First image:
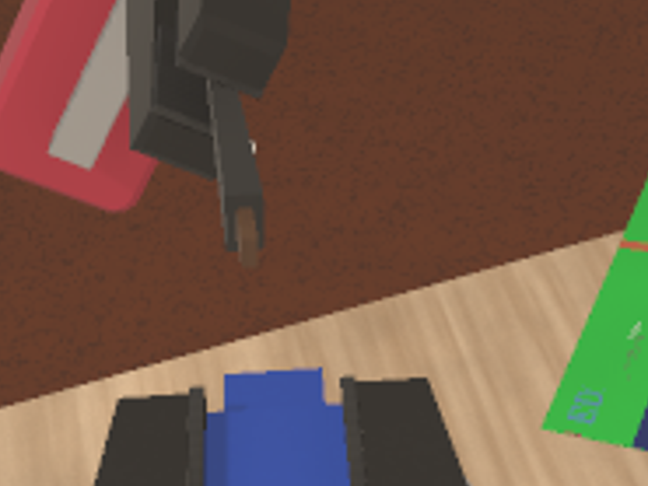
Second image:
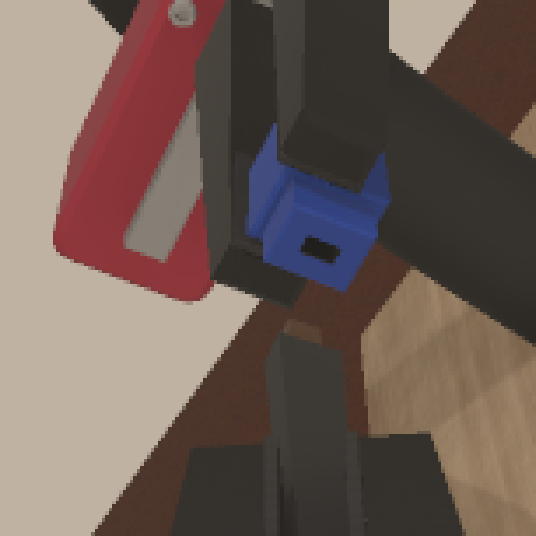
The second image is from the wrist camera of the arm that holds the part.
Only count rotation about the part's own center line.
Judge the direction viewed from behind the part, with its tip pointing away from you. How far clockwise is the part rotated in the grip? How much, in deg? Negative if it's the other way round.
26
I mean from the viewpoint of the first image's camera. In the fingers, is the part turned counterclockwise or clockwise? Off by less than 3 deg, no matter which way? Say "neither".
Counterclockwise
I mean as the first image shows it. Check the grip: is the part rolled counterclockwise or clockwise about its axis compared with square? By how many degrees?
26 deg counterclockwise
